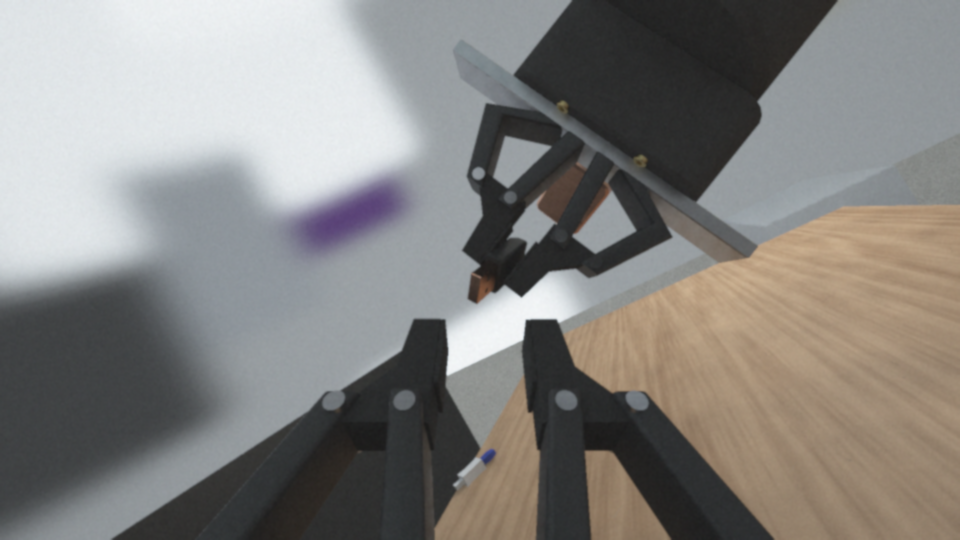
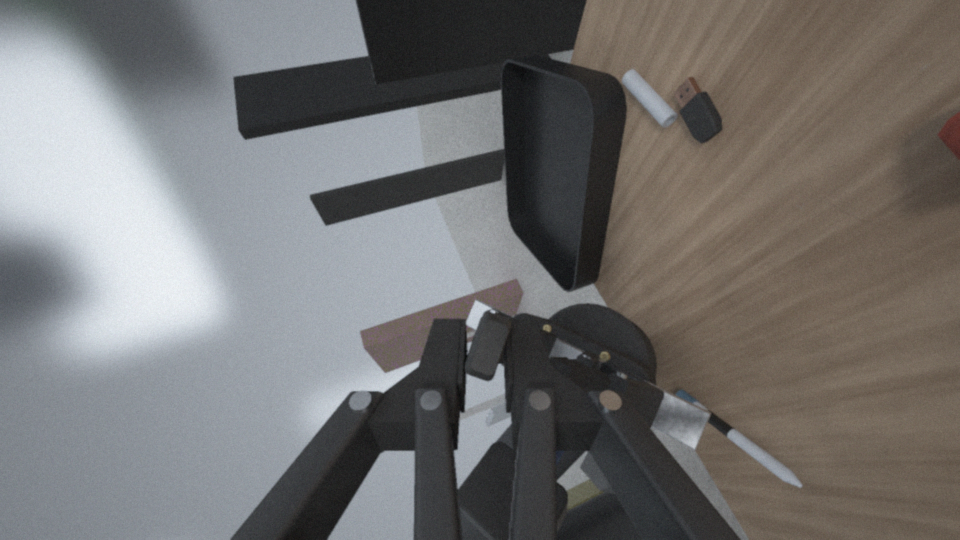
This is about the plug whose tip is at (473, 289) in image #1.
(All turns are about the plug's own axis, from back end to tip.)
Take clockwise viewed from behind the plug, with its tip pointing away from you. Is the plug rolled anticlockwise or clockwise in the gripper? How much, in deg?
19 degrees clockwise
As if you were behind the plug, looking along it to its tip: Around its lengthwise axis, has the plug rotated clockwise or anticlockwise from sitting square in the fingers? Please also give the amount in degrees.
19 degrees clockwise
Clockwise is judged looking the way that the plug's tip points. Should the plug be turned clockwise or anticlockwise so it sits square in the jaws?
anticlockwise
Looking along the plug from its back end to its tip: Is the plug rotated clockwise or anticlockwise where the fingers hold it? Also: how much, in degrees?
19 degrees clockwise
